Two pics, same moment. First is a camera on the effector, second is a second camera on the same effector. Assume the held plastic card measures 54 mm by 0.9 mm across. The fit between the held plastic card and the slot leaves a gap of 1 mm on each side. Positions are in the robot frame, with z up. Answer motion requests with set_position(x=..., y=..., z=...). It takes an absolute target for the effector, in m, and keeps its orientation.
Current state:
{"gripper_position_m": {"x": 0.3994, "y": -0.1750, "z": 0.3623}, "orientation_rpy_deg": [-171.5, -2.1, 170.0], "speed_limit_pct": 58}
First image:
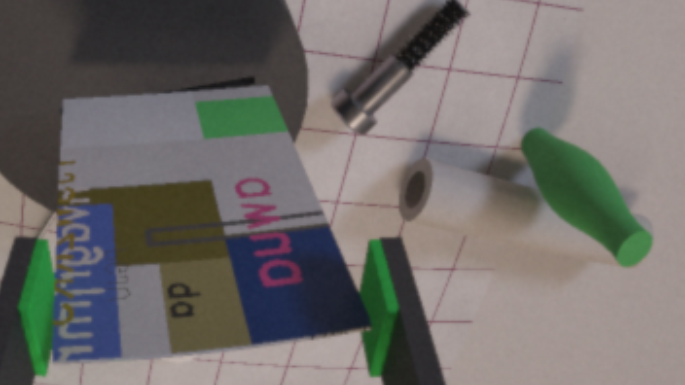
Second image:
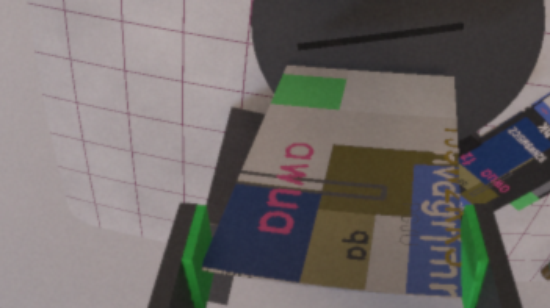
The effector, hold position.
set_position(x=0.3994, y=-0.1750, z=0.3623)
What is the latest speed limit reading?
58%
